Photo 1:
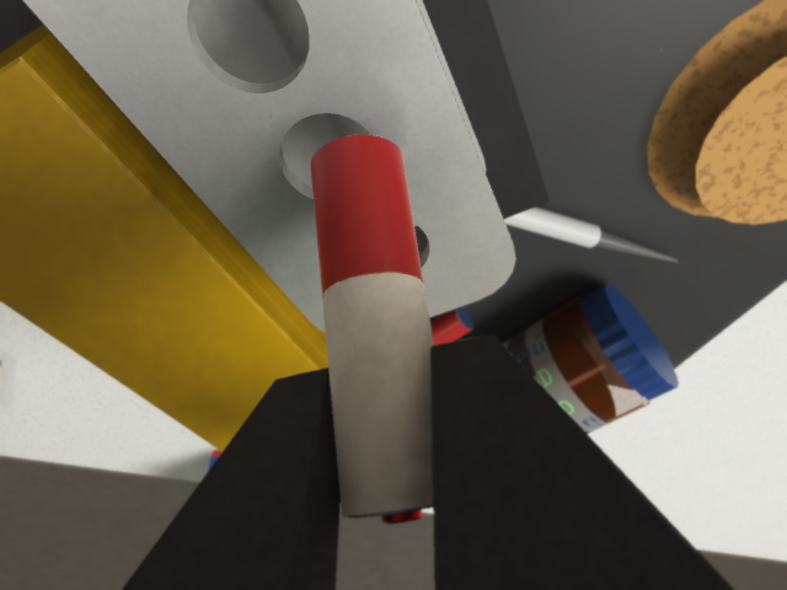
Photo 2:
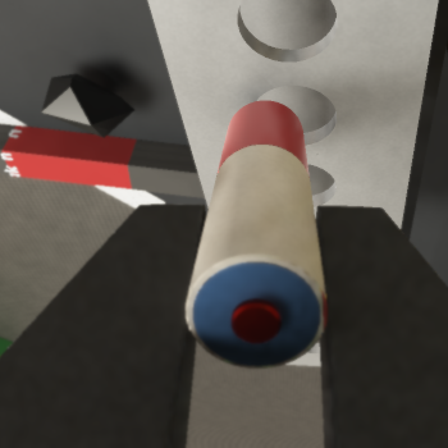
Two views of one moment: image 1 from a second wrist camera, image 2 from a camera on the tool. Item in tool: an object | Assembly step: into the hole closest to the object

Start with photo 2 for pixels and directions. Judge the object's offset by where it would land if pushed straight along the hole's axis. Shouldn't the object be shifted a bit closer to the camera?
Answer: Yes
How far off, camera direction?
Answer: 0.9 mm too far from the camera.
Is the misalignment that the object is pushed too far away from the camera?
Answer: Yes
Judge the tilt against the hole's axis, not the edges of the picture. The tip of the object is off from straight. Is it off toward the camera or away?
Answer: away
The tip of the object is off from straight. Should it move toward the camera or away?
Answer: toward
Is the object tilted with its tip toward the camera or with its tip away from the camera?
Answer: It's tilted 26.0° with its tip away from the camera.
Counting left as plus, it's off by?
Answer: 5.1 mm
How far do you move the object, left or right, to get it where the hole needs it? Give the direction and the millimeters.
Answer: 5.1 mm right
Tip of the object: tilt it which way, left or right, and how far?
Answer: 2.4° to the right
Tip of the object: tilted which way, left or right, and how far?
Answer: 2.4° to the left
